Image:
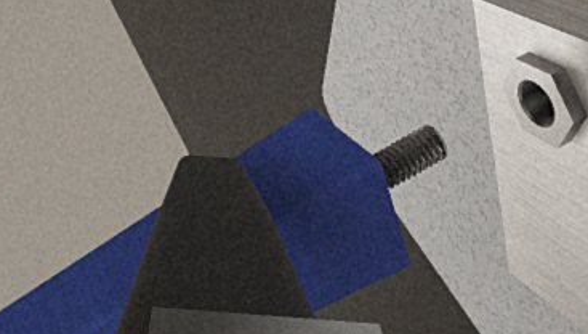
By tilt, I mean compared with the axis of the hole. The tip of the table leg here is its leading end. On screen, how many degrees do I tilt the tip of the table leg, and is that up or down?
2°, down
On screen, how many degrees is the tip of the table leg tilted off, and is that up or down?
2°, up
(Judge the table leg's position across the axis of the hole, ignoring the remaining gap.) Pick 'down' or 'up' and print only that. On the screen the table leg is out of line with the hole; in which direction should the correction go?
down
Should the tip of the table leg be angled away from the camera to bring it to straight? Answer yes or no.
yes
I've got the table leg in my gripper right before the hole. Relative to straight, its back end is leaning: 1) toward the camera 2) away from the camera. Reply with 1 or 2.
2
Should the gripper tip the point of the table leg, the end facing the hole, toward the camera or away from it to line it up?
Away from it
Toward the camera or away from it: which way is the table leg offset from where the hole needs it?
Away
